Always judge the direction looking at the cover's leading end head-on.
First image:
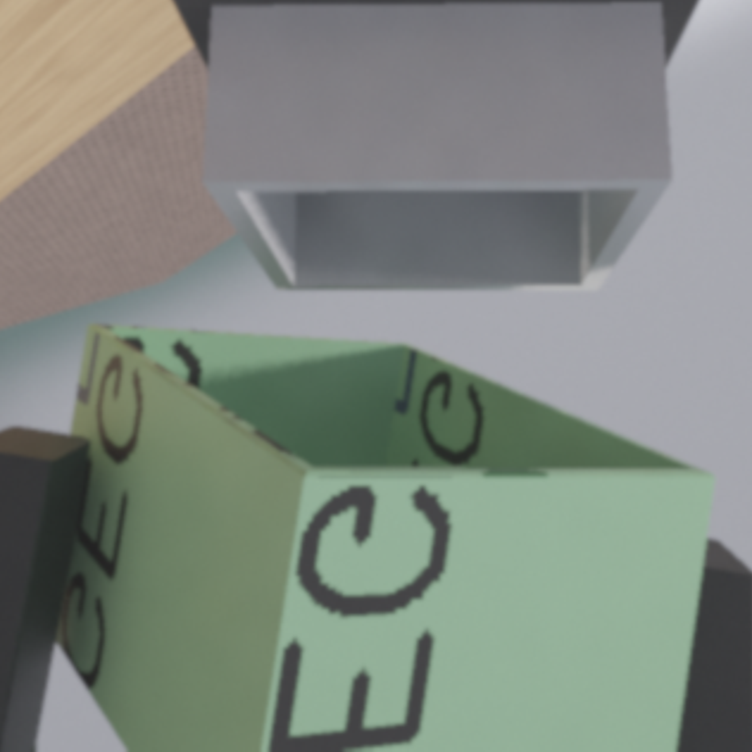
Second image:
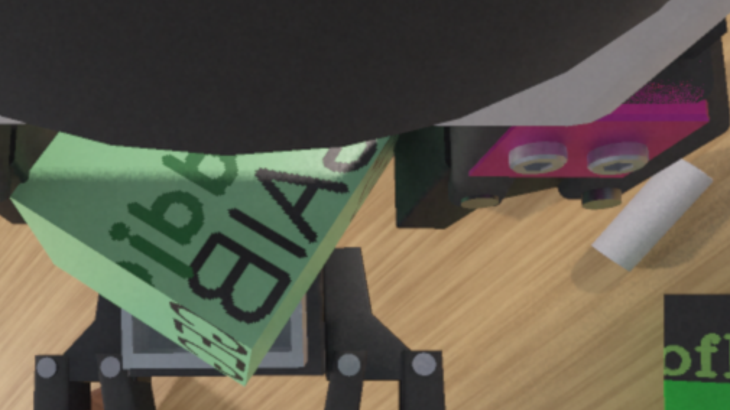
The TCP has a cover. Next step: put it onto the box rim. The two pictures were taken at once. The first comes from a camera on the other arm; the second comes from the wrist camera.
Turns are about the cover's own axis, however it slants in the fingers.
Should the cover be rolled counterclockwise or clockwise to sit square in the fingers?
clockwise

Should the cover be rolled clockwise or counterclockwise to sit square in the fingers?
clockwise
